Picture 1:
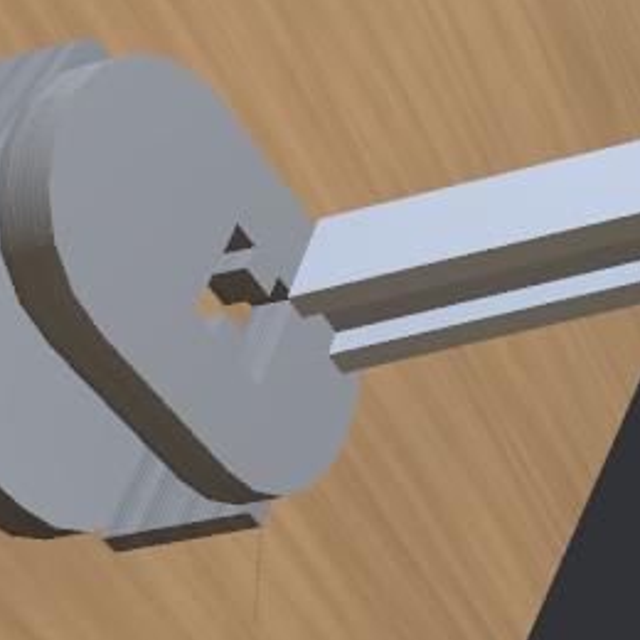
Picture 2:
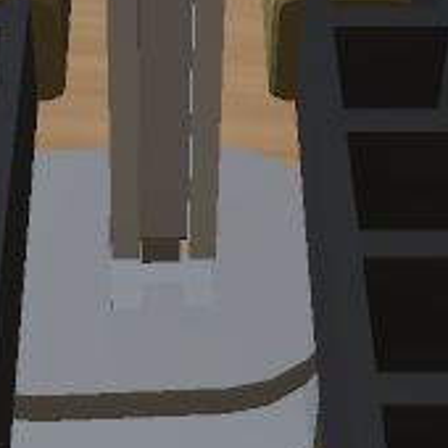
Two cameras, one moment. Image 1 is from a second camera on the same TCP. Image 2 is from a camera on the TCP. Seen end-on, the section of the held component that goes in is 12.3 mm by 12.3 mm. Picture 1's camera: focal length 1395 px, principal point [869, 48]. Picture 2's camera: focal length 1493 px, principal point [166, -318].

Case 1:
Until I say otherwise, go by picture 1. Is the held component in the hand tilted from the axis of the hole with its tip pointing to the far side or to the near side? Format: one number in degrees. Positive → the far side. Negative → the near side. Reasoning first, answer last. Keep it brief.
If it were straight, the held component would be seen about 59° from end-on
It's seen about 61° from end-on
Its tail end leans 61 - 59 = 2° to the far side, so its tip points to the near side
Answer: -2

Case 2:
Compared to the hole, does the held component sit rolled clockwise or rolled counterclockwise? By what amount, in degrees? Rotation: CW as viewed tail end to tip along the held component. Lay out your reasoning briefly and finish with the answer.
Across its tip, its midline runs from [303, 257] to [355, 332]
Matched to the hole, that would run from [302, 258] to [356, 331]
So it's rolled about 2° clockwise
Answer: 2° clockwise

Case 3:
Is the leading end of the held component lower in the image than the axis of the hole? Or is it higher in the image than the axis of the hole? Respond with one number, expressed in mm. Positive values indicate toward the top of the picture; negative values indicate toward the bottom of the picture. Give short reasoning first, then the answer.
Tip at [330, 295], hole at [248, 304]
Gap along the axis ≈ 10.5 mm
Pushed straight in, it lands at [245, 313]
Its miss has a component of 8.2 px toward the bottom of the picture
Scale that way ≈ 8.94 px/mm
Offset = 8.2 / 8.94 = 0.9 mm
Answer: -0.9

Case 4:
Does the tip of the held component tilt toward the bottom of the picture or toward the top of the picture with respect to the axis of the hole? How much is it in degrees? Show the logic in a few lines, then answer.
Tip at [330, 295]
30 mm back along its center line: [585, 234]
If it were straight, that would be at [582, 244]
The difference has a component of 9.2 px toward the top of the picture
At about 9.28 px/mm, that's 9.2 / 9.28 = 1.0 mm
Its tail end leans asin(1.0 / 30) = 2° that way, so its tip points toward the bottom of the picture
Answer: 2° down
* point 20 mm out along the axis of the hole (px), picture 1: [410, 271]
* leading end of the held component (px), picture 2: [164, 216]
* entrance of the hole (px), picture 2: [161, 259]
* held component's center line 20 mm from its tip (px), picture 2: [164, 102]
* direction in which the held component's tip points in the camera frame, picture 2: [-0.01, 0.84, 0.54]
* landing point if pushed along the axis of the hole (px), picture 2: [164, 266]
